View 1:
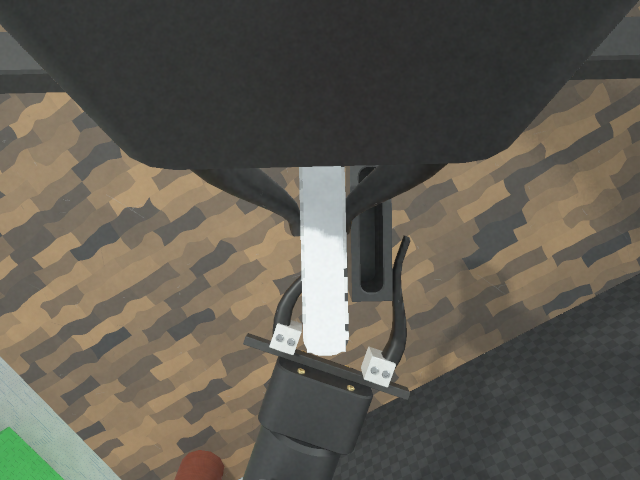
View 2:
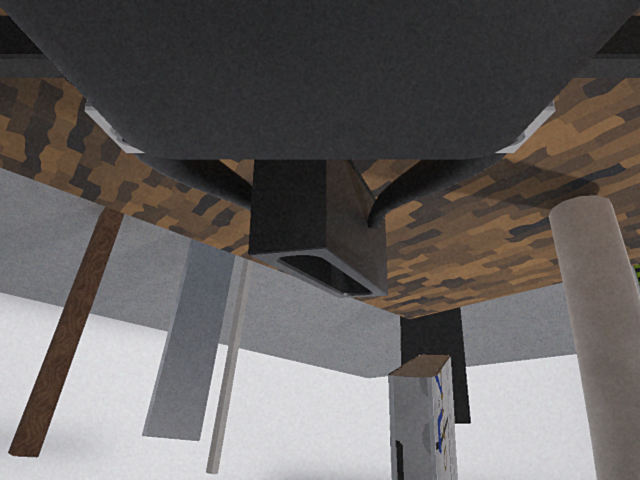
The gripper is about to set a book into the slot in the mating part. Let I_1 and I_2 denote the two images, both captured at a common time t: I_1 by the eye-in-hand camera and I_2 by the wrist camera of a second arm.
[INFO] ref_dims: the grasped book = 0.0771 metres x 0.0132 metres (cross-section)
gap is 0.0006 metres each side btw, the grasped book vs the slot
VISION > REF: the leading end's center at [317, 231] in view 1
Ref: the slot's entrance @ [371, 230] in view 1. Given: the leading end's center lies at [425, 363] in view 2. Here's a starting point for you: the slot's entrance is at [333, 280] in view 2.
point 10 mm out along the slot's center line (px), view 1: [373, 231]
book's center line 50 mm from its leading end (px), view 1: [319, 228]
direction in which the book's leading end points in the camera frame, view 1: [-0.02, 0.00, 1.00]
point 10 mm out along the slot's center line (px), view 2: [333, 305]
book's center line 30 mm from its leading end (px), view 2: [430, 456]
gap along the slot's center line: 31.1 mm
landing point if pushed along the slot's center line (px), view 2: [420, 276]
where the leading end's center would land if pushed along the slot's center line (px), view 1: [317, 227]

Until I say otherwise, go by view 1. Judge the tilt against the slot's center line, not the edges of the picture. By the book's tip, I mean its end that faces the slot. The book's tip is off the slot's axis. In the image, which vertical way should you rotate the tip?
Up

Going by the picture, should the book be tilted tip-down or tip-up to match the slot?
tip-up

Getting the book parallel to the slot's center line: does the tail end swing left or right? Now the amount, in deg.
left, 1 degree
